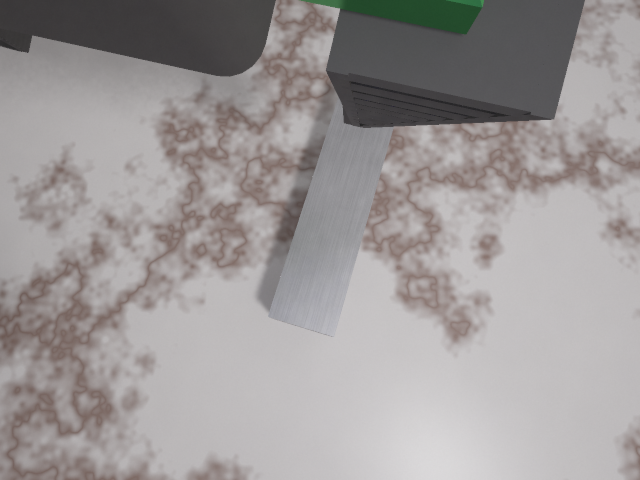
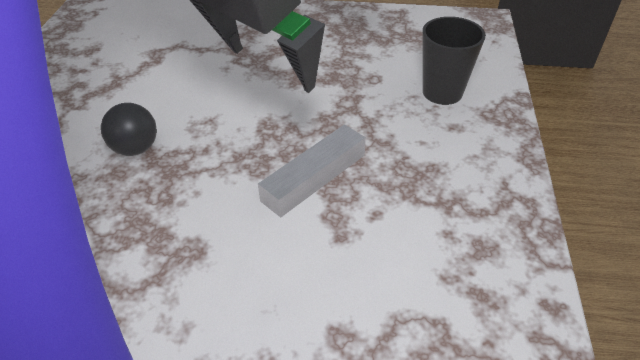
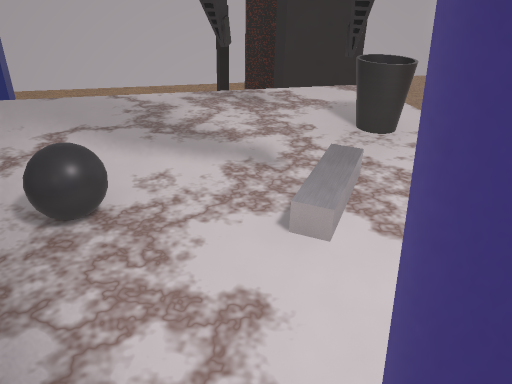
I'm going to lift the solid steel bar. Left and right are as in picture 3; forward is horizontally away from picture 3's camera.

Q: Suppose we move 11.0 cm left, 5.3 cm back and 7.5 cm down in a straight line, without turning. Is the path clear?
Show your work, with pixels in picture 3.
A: Path of the gripper's tip: (285, 49) to (132, 165)
Height above the table: 12.3 cm to 4.8 cm
After 13.1 cm, a finger hits the ball at (83, 148).
Answer: No.
